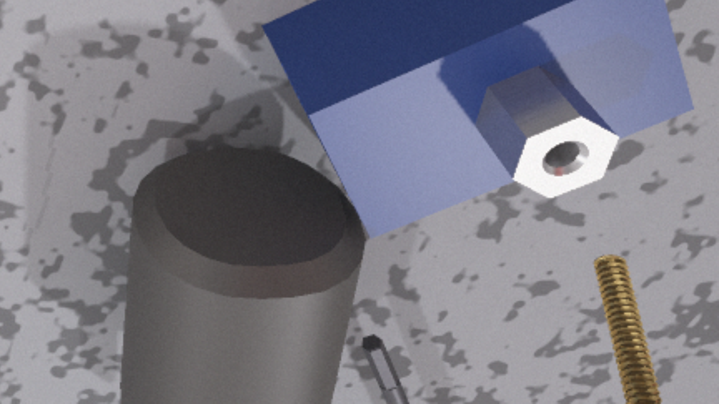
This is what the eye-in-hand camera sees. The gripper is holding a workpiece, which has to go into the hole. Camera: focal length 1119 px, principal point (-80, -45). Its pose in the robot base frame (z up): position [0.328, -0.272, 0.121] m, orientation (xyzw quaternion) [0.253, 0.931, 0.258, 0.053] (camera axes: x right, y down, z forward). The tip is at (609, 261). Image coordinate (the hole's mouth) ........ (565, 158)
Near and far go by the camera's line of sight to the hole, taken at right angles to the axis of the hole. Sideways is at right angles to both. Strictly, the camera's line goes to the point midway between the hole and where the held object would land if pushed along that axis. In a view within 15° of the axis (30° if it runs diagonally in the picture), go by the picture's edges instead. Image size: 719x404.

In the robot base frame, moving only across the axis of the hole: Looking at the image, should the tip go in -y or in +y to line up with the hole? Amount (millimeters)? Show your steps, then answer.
Move right ≈ 2.8 mm, along [-0.98, -0.20, 0.00]
Move away from the camera ≈ 0.6 mm, along [-0.20, 0.98, 0.00]
y: 2.8 × -0.2 + 0.6 × 0.98 = 0.0 mm
So: 0.0 mm

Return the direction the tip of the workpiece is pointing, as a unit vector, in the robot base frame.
[-0.33, -0.11, -0.94]

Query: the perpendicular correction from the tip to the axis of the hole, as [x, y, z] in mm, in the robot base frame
[-2.9, 0.0, 0.0]

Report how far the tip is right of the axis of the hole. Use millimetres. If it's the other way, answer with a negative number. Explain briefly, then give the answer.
Tip at (609, 261), hole at (565, 158)
Gap along the axis ≈ 13.9 mm
Pushed straight in, it lands at (539, 168)
Its miss has a component of 27.2 px left
Scale that way ≈ 9.6 px/mm
Offset = 27.2 / 9.6 = 2.8 mm
So: -2.8

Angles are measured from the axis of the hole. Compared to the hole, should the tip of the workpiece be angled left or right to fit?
Left.

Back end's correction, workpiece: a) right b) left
a

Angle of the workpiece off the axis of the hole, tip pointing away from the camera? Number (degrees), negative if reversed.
-2

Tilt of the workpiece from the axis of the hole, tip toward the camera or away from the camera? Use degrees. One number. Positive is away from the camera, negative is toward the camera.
-2
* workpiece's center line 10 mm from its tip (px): (632, 355)
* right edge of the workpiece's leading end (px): (626, 258)
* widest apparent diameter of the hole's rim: 37 px
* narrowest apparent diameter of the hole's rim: 24 px
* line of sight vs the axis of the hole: 50°
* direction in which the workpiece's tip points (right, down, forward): [0.21, -0.70, 0.68]
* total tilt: 20°
